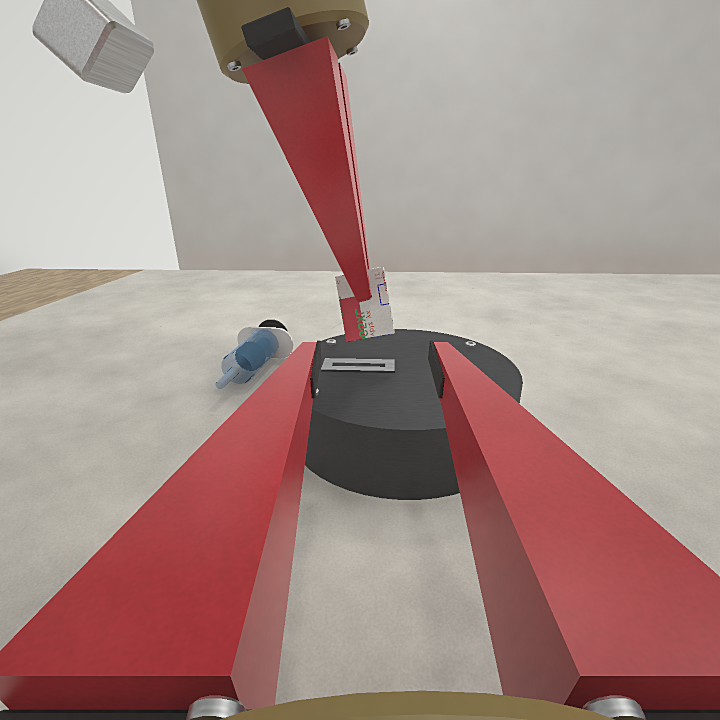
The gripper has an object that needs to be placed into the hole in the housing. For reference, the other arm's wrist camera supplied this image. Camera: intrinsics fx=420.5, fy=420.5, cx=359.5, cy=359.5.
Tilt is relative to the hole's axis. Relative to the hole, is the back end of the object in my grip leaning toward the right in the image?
No
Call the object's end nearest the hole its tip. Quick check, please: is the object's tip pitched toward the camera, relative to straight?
Yes
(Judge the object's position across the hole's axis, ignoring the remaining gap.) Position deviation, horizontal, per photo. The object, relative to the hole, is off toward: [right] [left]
Right
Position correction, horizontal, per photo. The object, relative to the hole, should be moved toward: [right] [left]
Left
